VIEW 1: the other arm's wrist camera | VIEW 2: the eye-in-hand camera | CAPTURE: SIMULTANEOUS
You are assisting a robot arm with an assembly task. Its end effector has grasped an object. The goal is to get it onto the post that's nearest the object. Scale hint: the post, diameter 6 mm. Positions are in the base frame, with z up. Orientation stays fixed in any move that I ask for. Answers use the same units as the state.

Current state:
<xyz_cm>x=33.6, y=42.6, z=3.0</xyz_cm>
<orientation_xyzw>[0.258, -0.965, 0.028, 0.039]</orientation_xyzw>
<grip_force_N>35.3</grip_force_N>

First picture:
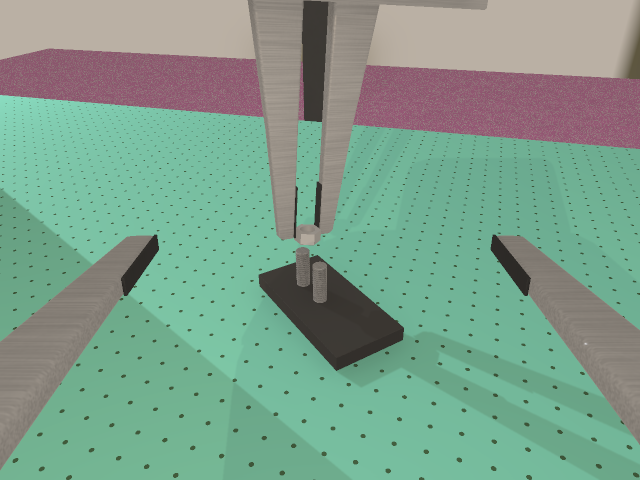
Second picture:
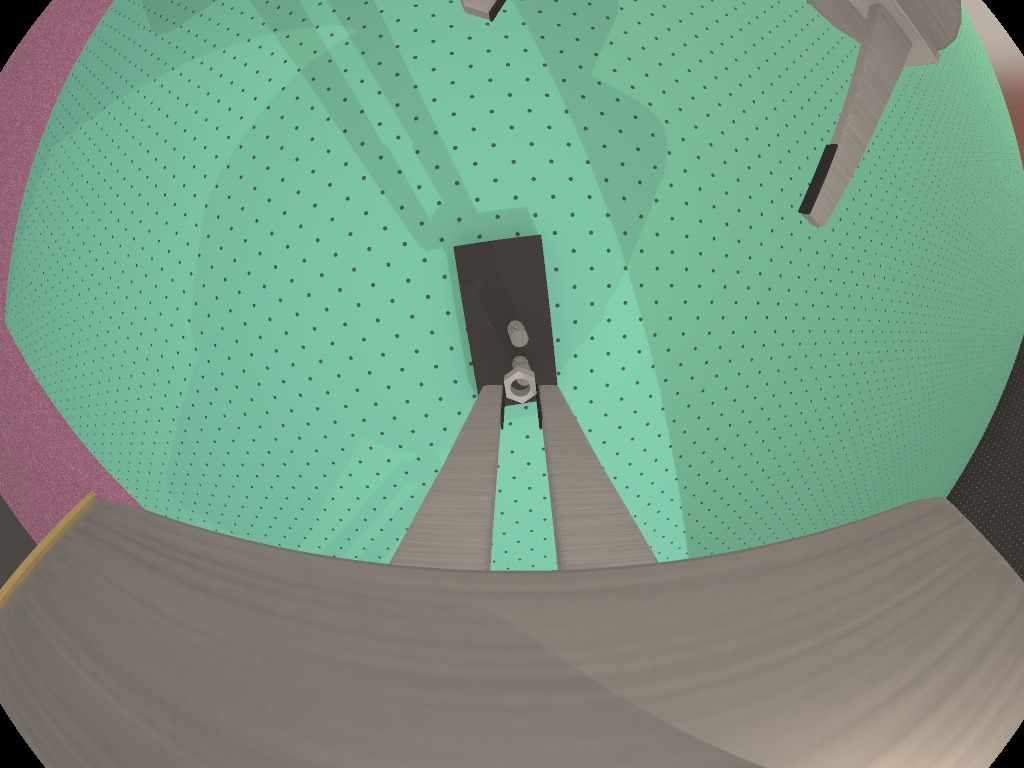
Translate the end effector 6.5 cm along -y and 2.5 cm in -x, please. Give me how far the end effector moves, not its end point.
x=-2.5, y=-6.5, z=0.0
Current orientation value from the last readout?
[0.258, -0.965, 0.028, 0.039]
